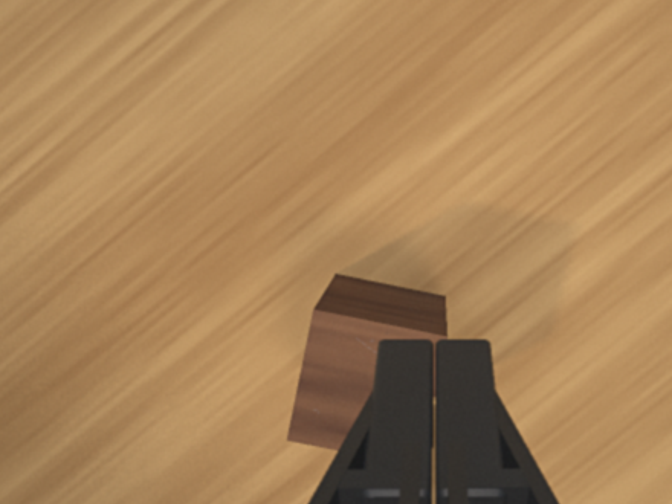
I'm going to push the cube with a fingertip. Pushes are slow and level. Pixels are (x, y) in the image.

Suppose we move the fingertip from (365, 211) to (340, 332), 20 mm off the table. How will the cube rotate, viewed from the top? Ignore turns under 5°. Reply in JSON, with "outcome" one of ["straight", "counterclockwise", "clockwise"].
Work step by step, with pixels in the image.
In the image, it goes mostly down.
The center of mass is at (373, 361).
The push's line passes left of the center of mass.
Pushing down, left of the center of mass, turns it counterclockwise.
Answer: {"outcome": "counterclockwise"}
